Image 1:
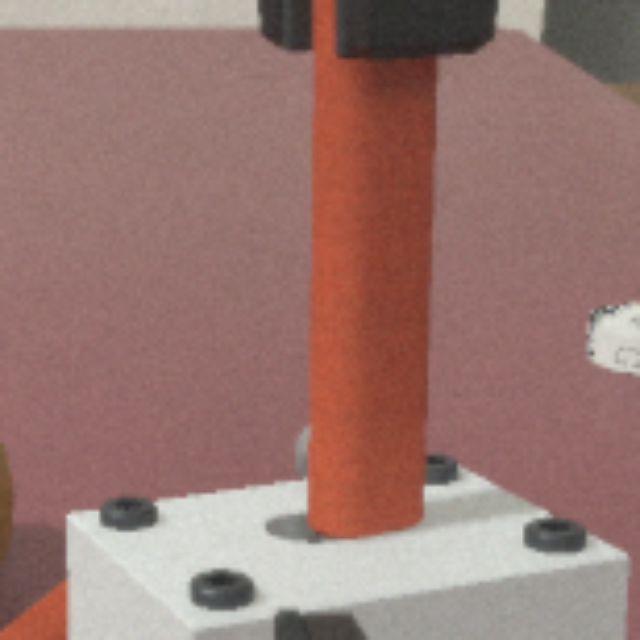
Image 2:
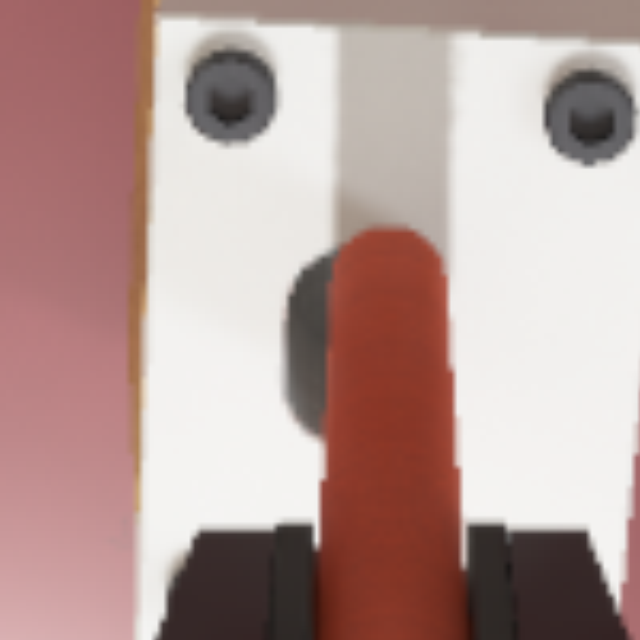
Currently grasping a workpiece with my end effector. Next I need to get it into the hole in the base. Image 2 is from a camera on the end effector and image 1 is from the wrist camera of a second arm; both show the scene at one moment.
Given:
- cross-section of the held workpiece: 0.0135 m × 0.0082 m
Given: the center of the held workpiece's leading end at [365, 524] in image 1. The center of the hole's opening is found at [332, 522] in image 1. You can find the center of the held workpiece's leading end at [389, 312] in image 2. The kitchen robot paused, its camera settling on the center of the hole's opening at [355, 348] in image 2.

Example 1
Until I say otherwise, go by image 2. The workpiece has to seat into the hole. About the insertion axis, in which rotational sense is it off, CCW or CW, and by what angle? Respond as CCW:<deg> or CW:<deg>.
CCW:4
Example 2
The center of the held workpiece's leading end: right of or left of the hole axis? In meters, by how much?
right, 0.002 m
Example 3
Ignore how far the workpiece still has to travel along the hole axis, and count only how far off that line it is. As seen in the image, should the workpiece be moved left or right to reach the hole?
Left
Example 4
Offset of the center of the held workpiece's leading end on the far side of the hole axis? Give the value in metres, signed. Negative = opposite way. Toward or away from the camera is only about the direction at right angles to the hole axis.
-0.003
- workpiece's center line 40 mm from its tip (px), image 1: [373, 162]
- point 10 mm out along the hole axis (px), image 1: [333, 436]
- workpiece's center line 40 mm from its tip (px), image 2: [391, 546]
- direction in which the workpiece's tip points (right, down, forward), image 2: [0.00, -0.30, 0.95]
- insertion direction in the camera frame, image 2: [0.00, -0.30, 0.95]
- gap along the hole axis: 0.000 m
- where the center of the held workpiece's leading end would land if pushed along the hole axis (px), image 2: [389, 312]
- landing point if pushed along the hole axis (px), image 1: [365, 525]
